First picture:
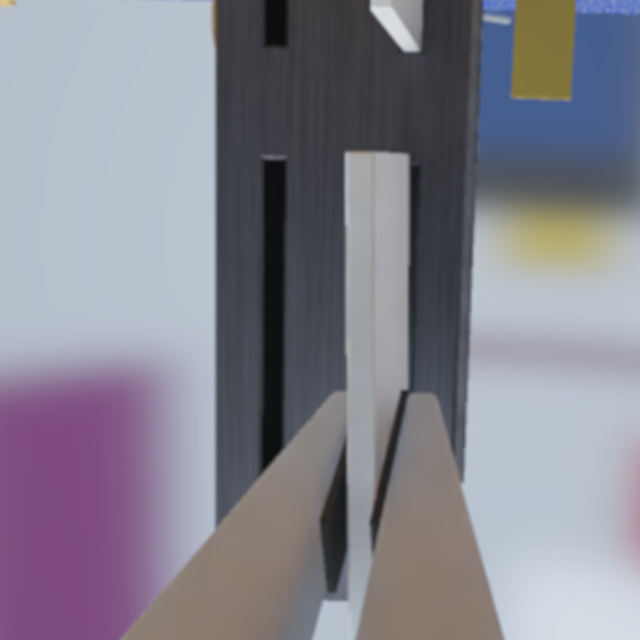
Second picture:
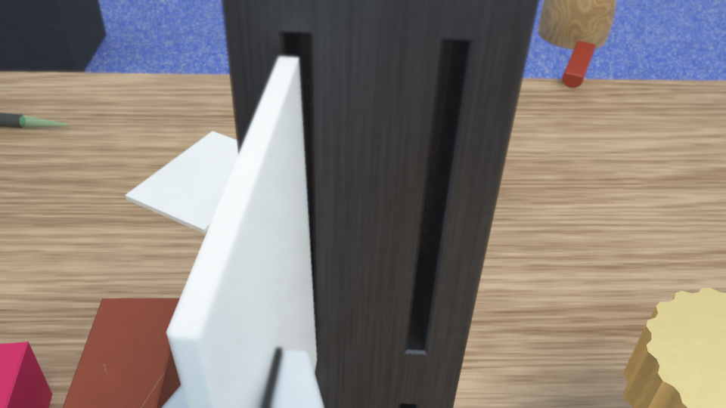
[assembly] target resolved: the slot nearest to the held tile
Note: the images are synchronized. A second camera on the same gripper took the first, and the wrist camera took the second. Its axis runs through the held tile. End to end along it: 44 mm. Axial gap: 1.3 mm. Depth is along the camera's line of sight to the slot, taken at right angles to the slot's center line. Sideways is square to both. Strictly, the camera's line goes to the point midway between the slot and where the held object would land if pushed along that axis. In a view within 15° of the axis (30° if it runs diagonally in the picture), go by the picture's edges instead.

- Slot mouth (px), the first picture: [400, 362]
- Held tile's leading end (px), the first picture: [399, 352]
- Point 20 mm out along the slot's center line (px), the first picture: [380, 407]
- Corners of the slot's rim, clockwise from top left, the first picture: [395, 164], [417, 165], [405, 548], [385, 547]
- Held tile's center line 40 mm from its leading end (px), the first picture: [367, 467]
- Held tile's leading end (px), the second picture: [301, 236]
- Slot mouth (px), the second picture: [302, 221]
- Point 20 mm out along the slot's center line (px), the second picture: [285, 321]
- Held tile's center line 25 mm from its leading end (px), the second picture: [269, 369]
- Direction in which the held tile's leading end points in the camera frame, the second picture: [0.09, -0.63, 0.77]
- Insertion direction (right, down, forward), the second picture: [0.04, -0.64, 0.77]
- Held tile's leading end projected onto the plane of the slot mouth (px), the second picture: [302, 230]
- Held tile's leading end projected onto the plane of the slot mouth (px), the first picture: [401, 350]
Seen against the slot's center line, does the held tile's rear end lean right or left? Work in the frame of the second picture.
Left
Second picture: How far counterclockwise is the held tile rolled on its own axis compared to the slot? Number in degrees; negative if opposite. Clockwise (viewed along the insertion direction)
+2
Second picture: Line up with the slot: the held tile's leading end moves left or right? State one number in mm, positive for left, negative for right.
+0.3
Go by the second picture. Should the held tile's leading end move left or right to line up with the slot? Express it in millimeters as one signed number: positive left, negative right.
+0.3
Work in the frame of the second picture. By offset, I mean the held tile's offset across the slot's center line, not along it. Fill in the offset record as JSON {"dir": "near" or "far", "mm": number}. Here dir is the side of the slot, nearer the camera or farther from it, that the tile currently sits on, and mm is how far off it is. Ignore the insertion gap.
{"dir": "far", "mm": 1.9}
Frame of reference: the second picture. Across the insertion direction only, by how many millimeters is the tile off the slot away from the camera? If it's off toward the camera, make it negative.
+1.9 mm
